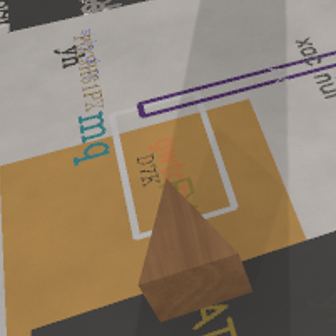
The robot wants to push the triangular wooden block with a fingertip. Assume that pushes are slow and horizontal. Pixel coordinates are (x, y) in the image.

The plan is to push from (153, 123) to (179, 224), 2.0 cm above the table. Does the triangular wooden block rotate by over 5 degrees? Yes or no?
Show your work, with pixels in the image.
In the image, it goes mostly down.
The center of mass is at (190, 256). Projected to the push's height, it's at (186, 247).
The push's line passes through the center of mass.
Pushing down, through the center of mass, slides it with almost no turn.
Answer: No
